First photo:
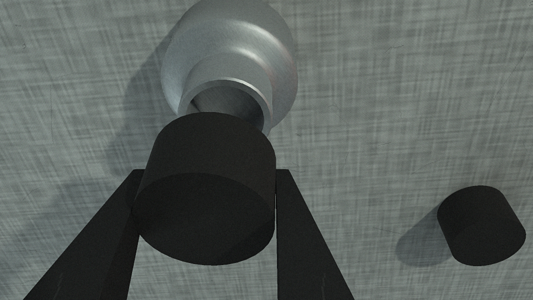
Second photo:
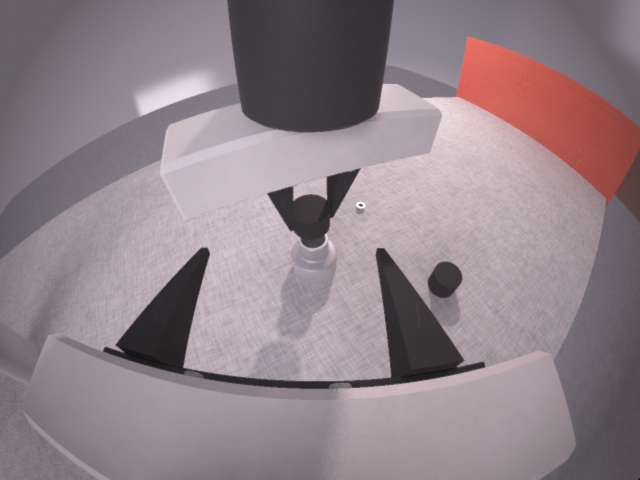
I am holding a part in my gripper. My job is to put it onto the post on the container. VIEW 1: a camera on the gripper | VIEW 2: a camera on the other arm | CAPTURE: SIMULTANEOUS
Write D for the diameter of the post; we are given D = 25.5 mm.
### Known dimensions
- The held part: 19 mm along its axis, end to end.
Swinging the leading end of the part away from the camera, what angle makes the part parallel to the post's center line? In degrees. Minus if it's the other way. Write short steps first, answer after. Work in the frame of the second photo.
If it were straight, the part would be seen about 44° from end-on
It's seen about 40° from end-on
Its rear end leans 44 - 40 = 4° toward the camera, so its leading end points away from the camera
=> -4

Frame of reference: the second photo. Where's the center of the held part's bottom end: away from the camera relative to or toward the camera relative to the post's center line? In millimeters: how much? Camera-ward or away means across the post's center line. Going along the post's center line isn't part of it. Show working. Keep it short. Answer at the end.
The second photo: leading end at (311, 225), post at (313, 238)
The first photo: leading end at (214, 160), post at (225, 120)
Let g be the gap along the axis, d the offset away from the second photo's camera, and s the offset to the right in the second photo
s ≈ -1.0 mm
In the second photo it looks 10.4 mm out along the axis: 0.65 g + 0.76 d = 10.4
In the first photo it looks 9.8 mm out along the axis: 0.56 g - 0.82 d + 0.16 s = 9.8
Solving: g = 16.8 mm, d = -0.7 mm
=> toward, 0.7 mm
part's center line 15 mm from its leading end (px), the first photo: (206, 208)
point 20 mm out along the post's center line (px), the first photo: (218, 168)
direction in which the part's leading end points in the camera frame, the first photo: [0.03, -0.66, 0.75]
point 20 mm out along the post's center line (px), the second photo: (312, 221)
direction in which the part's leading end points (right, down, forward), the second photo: [0.02, 0.60, 0.80]
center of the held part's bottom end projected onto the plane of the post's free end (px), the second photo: (311, 239)
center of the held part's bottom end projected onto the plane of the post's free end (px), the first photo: (220, 121)
